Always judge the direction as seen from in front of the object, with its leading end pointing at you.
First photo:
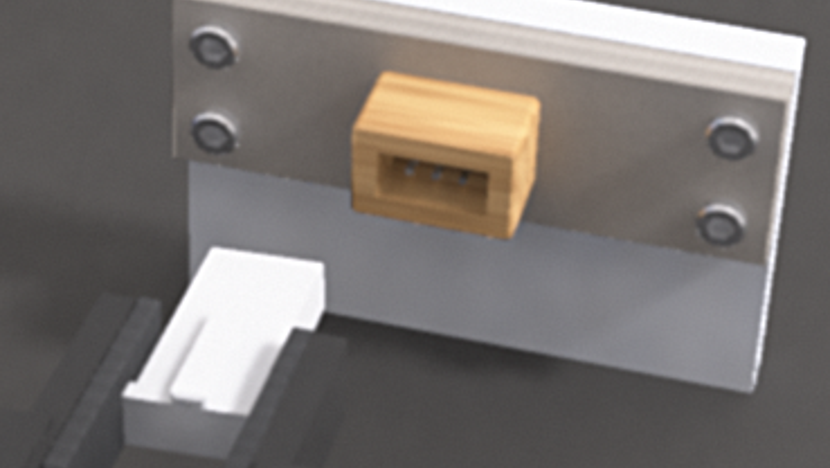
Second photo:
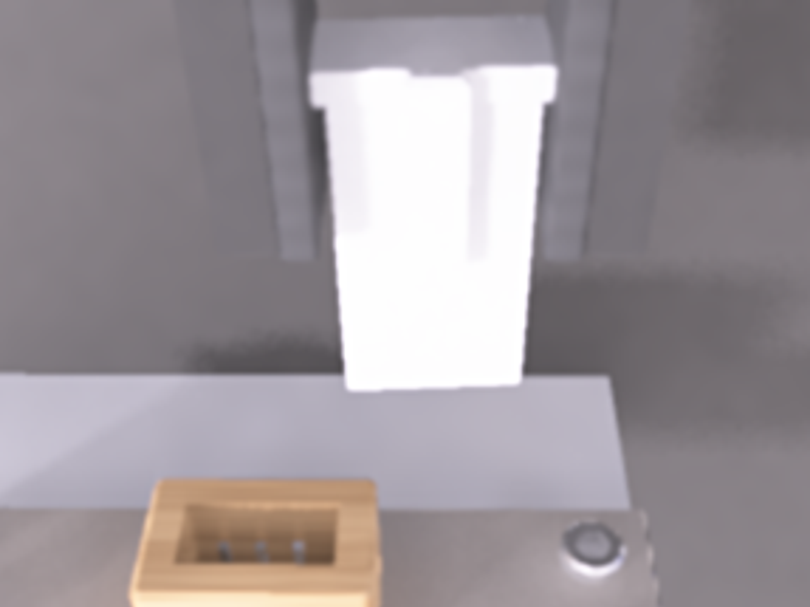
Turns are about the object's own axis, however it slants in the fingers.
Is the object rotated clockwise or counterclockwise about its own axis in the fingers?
clockwise
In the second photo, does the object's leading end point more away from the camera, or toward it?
away
